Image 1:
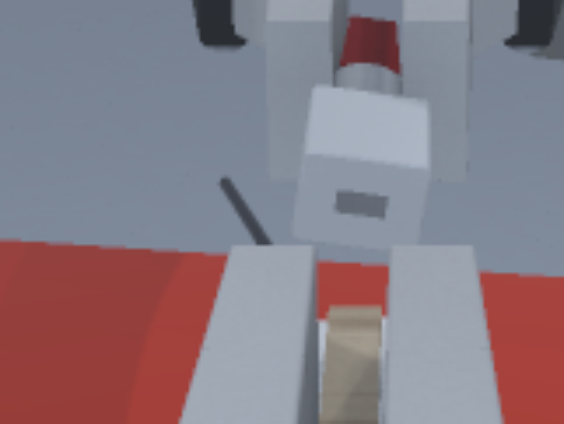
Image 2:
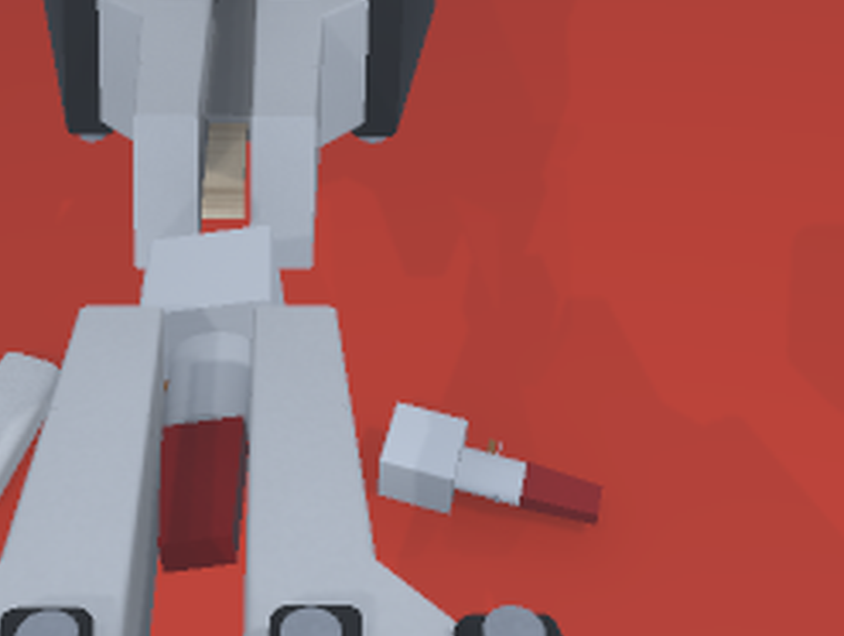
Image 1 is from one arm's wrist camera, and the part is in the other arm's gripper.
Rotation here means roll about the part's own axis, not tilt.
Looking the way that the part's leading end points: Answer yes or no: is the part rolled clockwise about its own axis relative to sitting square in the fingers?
No
